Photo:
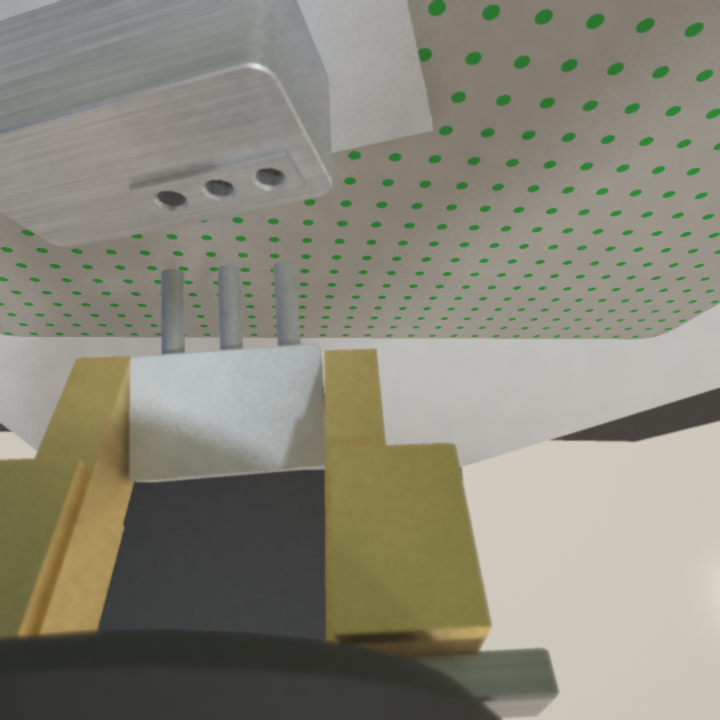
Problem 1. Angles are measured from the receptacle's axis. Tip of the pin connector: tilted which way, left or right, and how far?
4° to the left
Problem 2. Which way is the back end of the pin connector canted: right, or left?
It's canted right.
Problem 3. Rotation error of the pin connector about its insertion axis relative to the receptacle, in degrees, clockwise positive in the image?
+17
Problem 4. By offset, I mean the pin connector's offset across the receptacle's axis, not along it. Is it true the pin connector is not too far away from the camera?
No
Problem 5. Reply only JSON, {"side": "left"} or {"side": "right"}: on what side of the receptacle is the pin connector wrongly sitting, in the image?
{"side": "right"}
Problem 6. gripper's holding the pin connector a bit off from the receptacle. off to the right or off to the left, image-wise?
to the right
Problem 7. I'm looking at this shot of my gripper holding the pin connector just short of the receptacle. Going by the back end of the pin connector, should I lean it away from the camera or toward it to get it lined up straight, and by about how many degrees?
Toward the camera, 5°
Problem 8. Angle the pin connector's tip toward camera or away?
away
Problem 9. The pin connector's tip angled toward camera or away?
toward
